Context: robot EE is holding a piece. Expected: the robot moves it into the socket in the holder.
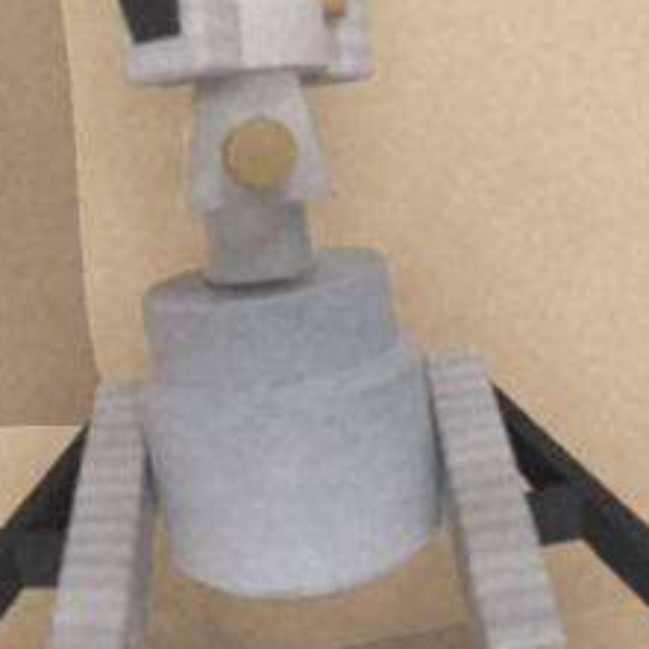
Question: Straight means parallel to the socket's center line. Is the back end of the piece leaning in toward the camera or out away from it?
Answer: away

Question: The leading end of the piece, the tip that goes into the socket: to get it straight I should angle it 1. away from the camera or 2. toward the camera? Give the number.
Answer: 1

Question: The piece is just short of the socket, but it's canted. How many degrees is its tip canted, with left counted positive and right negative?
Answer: +4.0°

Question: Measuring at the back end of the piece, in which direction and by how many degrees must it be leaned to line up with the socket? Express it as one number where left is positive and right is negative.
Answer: +4.0°

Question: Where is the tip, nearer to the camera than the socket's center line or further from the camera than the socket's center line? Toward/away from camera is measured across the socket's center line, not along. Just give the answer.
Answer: nearer

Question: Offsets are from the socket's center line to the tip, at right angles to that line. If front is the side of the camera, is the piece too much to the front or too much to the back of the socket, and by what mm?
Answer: Too much to the front, 4.0 mm.

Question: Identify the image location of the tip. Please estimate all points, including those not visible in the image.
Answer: [260, 276]

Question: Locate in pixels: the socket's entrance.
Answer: [262, 273]

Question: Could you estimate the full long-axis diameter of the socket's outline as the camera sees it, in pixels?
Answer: 115

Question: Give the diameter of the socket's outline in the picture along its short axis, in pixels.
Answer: 20

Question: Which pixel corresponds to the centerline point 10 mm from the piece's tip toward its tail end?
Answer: [247, 146]

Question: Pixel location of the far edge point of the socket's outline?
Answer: [260, 264]

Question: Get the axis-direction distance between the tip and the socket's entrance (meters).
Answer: 0.0006

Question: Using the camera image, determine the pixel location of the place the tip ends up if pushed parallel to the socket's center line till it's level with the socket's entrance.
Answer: [261, 283]
